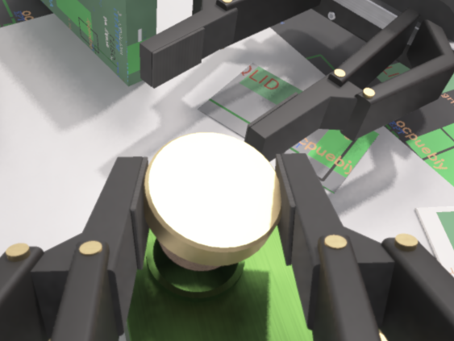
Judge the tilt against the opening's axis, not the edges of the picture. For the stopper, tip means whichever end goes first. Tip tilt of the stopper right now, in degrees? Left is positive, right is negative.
+6°
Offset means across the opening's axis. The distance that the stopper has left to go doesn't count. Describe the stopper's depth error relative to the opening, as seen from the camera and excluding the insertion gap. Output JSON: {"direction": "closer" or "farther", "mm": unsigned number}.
{"direction": "farther", "mm": 1.5}
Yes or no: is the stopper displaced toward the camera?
No
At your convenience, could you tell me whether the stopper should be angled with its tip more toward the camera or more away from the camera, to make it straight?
Toward
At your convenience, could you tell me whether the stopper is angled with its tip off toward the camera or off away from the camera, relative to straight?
Away
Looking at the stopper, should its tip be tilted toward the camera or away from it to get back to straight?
toward
